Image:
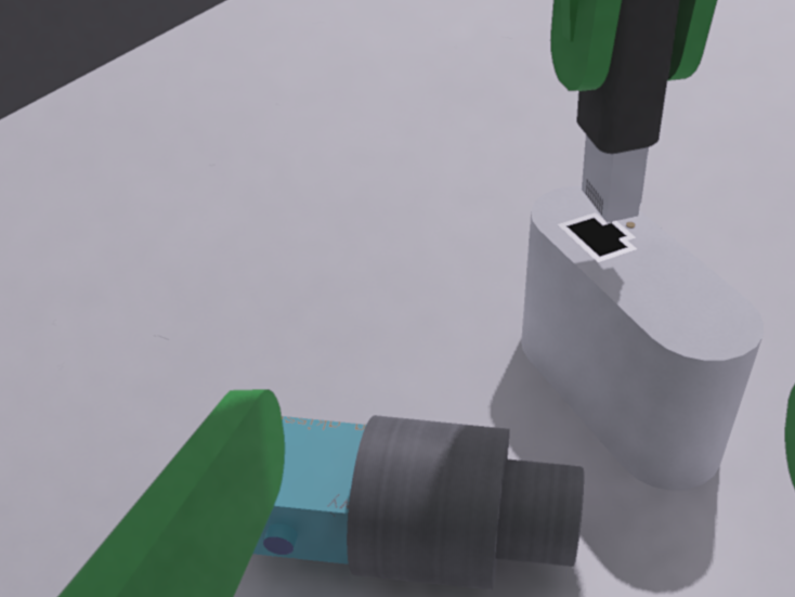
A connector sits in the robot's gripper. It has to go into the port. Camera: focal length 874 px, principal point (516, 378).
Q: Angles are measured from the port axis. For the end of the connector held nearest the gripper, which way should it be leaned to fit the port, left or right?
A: right

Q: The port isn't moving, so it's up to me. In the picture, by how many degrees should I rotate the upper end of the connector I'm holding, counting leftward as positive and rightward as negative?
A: -2°

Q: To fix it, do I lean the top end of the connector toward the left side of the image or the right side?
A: Right side

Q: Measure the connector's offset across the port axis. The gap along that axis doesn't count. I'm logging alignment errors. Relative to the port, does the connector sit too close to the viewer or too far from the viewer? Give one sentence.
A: It sits too close to the viewer.

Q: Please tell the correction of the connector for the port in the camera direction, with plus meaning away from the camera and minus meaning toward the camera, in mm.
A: +6.2 mm

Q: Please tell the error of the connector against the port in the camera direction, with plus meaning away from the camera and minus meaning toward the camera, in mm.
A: -6.2 mm

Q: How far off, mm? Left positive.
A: -1.5 mm

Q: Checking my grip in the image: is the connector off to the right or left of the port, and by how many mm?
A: Right, 1.5 mm

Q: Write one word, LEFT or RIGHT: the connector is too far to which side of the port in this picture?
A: RIGHT

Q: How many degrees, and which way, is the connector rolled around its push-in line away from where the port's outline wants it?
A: 11° clockwise.

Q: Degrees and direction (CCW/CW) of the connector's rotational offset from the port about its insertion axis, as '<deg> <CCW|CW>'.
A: 11 CW

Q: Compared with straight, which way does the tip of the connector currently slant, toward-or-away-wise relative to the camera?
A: Away from the camera

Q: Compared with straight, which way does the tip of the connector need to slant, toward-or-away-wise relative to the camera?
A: Toward the camera

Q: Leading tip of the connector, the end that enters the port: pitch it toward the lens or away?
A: Toward the lens
